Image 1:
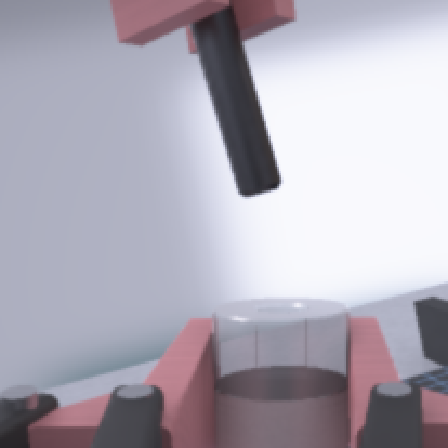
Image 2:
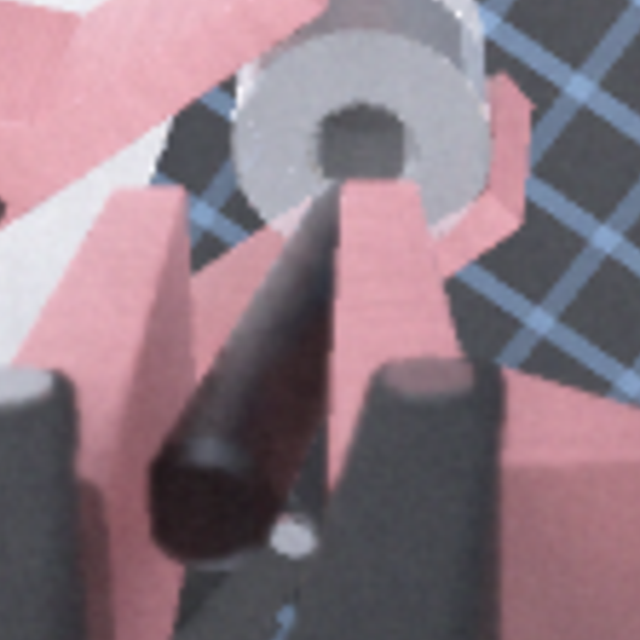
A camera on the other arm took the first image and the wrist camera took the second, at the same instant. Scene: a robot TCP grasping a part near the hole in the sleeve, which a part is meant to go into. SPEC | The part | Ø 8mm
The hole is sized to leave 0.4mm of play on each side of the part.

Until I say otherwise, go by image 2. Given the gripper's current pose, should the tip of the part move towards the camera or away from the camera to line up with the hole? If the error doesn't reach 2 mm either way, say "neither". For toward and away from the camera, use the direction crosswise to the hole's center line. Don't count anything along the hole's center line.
away

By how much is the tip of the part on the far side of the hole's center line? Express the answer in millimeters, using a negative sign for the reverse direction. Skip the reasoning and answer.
-3.9

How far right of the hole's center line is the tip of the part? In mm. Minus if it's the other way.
-0.3

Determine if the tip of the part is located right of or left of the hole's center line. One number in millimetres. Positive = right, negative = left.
-0.3

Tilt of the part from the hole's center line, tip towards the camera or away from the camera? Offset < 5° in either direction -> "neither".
away

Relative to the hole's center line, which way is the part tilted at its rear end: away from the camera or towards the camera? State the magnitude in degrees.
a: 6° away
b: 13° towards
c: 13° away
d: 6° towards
b

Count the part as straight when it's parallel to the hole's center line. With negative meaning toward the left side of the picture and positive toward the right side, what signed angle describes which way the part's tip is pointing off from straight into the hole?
+8°
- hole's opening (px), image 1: (281, 307)
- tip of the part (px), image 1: (262, 193)
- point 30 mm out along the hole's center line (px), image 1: (278, 130)
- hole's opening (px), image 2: (361, 151)
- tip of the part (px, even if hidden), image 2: (357, 220)
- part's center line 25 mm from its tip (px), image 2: (305, 319)
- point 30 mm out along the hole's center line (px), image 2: (358, 331)
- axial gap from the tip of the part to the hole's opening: 19.5 mm
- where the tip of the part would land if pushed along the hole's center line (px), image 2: (359, 112)
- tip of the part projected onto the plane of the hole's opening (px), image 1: (264, 305)

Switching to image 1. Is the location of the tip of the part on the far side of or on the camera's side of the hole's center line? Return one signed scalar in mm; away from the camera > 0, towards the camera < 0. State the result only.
2.5
